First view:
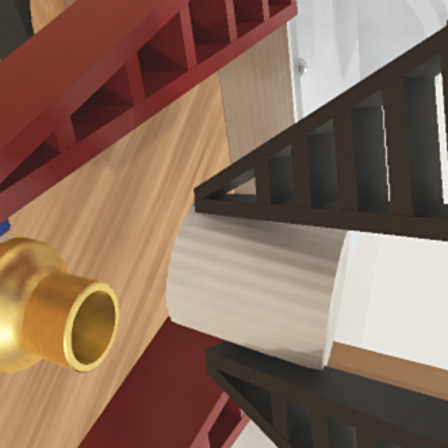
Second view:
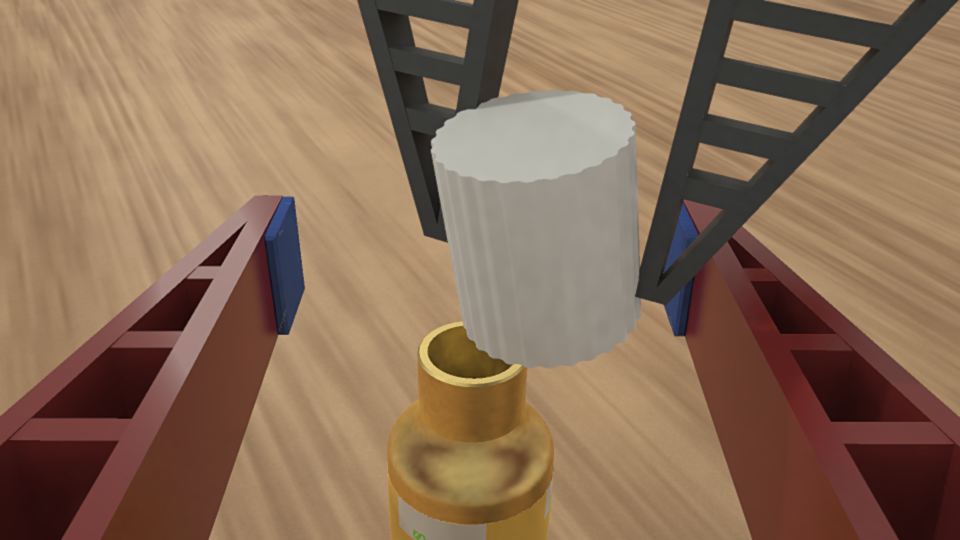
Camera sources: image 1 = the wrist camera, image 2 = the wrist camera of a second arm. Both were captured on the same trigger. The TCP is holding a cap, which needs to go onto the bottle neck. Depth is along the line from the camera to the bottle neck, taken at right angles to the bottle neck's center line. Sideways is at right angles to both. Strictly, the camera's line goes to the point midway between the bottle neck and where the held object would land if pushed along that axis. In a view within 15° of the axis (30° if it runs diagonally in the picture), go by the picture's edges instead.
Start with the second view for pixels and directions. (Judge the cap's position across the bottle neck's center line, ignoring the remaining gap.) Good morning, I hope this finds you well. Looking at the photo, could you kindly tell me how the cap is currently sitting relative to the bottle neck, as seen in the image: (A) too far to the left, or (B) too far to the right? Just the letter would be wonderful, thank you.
B
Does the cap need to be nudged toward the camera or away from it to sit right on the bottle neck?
Away from it
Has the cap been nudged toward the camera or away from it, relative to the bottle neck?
Toward it
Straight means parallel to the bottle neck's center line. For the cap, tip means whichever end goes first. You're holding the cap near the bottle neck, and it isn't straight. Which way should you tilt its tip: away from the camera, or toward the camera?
toward
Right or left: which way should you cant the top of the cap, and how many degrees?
Right, 9 degrees
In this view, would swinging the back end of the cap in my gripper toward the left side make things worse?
Yes
